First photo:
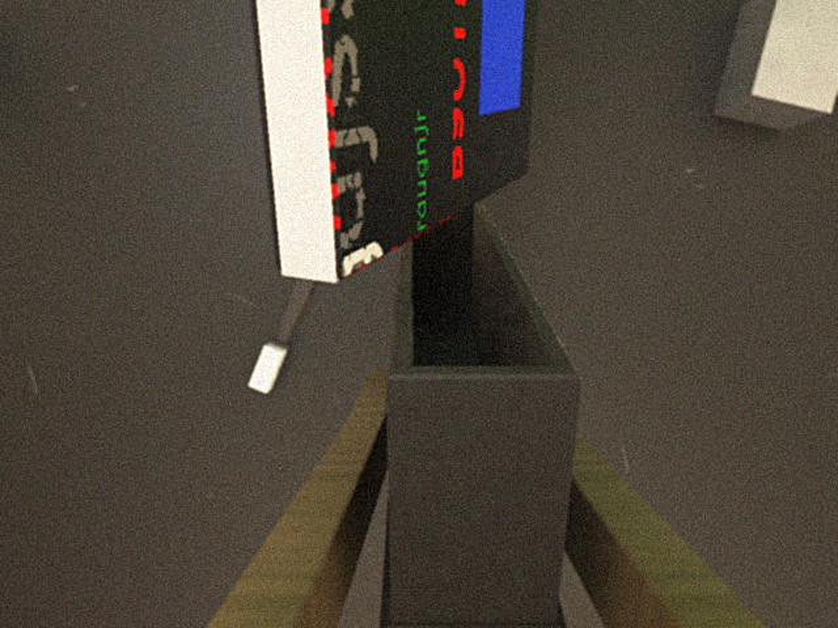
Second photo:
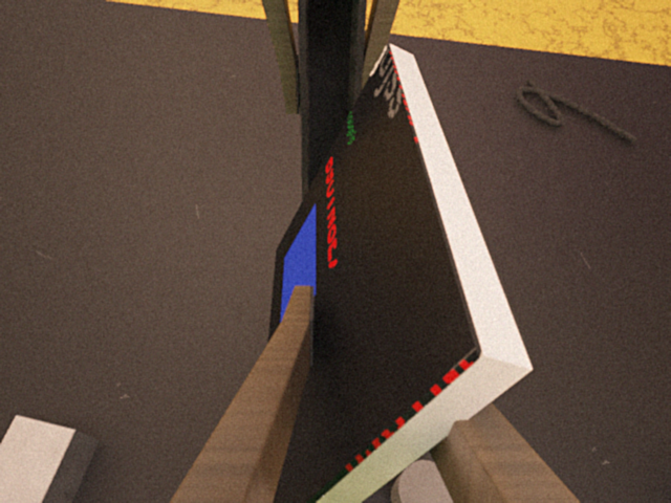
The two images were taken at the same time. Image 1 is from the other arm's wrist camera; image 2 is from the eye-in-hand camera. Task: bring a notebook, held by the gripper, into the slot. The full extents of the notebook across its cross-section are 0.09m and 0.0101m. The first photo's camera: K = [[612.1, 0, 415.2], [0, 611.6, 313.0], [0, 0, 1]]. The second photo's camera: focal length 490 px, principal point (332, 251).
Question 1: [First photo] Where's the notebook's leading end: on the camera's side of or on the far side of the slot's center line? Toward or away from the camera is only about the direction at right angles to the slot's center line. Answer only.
far side
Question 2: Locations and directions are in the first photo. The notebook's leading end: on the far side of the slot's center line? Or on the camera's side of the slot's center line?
far side
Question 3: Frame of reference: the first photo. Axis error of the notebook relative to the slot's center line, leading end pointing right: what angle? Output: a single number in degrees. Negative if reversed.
+0.4
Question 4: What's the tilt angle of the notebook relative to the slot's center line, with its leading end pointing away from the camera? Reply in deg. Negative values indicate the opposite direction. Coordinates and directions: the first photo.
+1.4
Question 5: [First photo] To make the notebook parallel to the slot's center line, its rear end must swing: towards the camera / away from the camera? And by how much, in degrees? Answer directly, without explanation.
away, 1.4°
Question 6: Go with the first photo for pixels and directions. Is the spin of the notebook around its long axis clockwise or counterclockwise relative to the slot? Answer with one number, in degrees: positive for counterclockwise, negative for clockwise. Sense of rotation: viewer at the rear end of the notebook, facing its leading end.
-24.2
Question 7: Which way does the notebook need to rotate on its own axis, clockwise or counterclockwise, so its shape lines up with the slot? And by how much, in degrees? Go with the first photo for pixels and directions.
counterclockwise, 24.2°
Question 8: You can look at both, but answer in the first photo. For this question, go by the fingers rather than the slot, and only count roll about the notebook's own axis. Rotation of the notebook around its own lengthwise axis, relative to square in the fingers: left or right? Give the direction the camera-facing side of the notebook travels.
left
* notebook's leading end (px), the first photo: (441, 208)
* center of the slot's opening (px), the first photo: (455, 252)
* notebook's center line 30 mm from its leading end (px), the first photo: (442, 35)
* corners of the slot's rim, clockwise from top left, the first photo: (413, 204), (474, 204), (554, 366), (409, 366)
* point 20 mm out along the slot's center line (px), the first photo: (457, 136)
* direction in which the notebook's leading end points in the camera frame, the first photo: [0.01, 0.93, 0.37]
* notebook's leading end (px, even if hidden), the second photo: (335, 166)
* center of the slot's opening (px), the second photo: (329, 135)
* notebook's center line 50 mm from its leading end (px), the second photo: (341, 266)
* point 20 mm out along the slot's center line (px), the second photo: (330, 168)
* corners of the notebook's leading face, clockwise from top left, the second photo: (388, 44), (412, 56), (297, 254), (278, 248)
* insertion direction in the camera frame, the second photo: [-0.02, -0.69, 0.72]
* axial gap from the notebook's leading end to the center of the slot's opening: 0.62 cm
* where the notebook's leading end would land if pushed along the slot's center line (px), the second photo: (335, 157)
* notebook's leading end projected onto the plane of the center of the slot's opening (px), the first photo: (440, 240)
